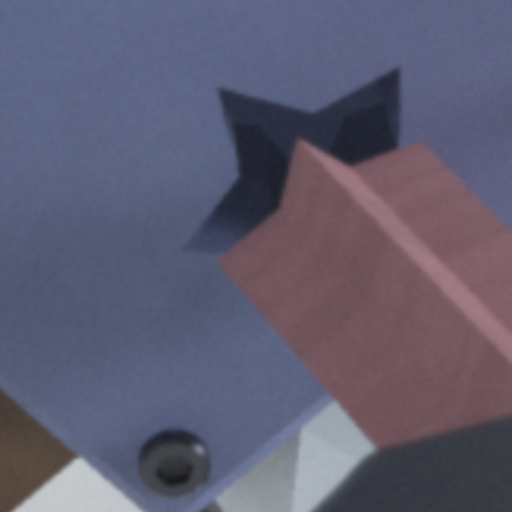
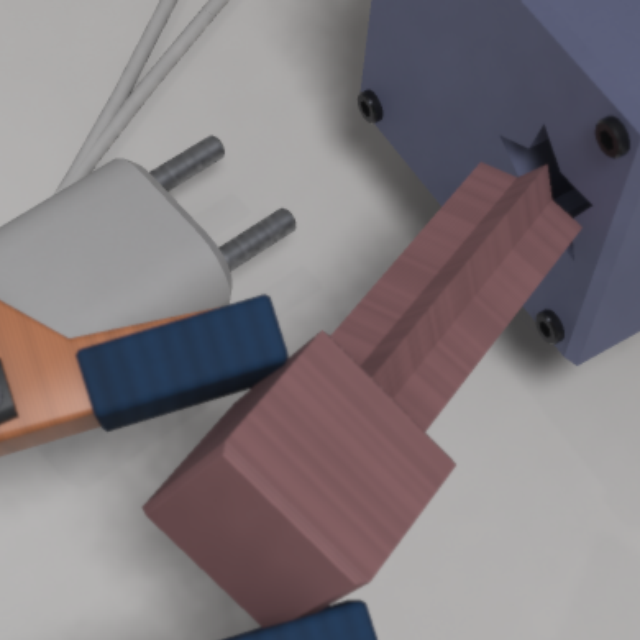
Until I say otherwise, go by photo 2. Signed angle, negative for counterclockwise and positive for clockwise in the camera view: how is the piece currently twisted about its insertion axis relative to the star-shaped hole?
22°

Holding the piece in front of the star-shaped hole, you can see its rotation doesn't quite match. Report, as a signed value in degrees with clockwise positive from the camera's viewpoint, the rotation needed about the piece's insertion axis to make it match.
-22 degrees

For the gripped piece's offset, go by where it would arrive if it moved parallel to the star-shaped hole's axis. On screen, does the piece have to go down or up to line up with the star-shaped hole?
Up

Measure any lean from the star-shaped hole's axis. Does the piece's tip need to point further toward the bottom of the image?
Yes

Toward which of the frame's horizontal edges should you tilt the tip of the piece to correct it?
Toward the bottom edge

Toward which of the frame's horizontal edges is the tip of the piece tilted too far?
Toward the top edge

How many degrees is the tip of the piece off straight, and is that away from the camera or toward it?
22°, away from the camera

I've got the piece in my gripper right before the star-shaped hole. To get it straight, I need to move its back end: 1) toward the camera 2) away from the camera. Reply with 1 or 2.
2

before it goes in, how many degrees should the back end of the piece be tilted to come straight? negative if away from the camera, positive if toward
-22°
